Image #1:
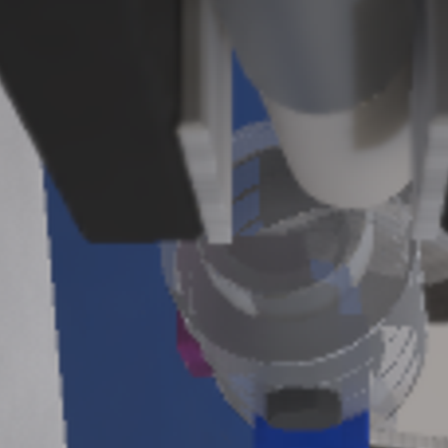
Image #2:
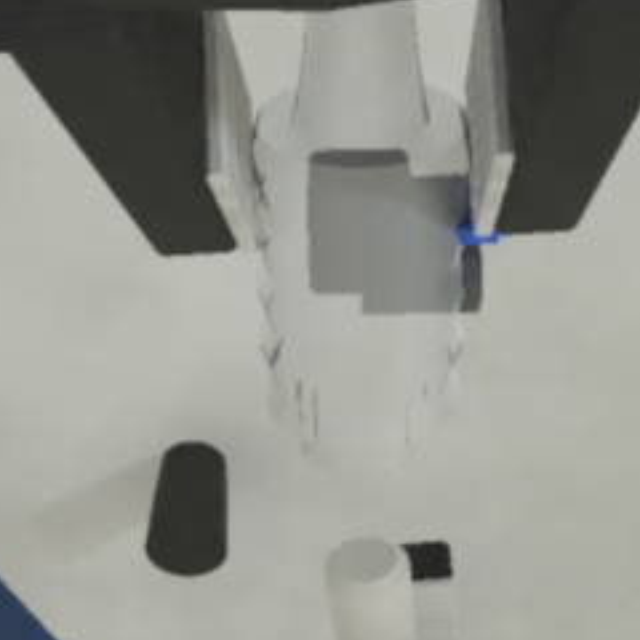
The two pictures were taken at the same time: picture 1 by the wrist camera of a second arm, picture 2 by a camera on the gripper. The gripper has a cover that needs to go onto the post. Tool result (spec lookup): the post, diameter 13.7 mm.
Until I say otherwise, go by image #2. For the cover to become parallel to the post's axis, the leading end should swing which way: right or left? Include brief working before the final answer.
Leading end at (361,436)
50 mm back along its center line: (360,132)
If it were straight, that would be at (323,138)
The difference has a component of 37.6 px right
At about 7.8 px/mm, that's 37.6 / 7.8 = 4.8 mm
Its tail end leans asin(4.8 / 50) = 6° that way, so its leading end points left
Answer: right
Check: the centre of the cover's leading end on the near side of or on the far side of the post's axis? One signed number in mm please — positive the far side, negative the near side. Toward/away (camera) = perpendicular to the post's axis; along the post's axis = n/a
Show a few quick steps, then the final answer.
Image #2: leading end at (361,436), post at (365,559)
Image #1: leading end at (278,209), post at (356,146)
Let g be the gap along the axis, d the offset away from image #2's camera, and s the offset to the right in image #2
s ≈ 1.9 mm
In image #2 it looks 18.8 mm out along the axis: 0.7 g + 0.71 d = 18.8
In image #1 it looks -9.9 mm across the axis (right is positive): -0.95 d - 0.3 s = -9.9
Solving: g = 16.9 mm, d = 9.8 mm
Answer: 9.8
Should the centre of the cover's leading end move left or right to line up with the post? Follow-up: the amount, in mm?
1.9 mm left
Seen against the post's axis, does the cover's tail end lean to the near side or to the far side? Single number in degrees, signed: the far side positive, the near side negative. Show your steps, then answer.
If it were straight, the cover would be seen about 50° from end-on
It's seen about 51° from end-on
Its tail end leans 51 - 50 = 1° to the far side, so its leading end points to the near side
Answer: 1
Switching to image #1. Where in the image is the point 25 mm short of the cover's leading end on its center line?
(300,283)
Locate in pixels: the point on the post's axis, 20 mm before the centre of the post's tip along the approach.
(371,201)
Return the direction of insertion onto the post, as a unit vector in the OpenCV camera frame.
[-0.16, -0.07, -0.98]
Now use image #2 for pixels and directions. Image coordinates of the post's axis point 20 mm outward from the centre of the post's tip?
(352,463)
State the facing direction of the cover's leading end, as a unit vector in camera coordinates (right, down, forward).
[0.02, 0.76, 0.65]
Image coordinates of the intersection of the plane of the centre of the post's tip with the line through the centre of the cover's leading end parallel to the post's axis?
(371,515)
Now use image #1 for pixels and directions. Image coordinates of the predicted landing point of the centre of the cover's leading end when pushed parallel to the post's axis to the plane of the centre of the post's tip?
(258,164)
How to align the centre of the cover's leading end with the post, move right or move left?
right
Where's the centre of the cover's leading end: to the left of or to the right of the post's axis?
left
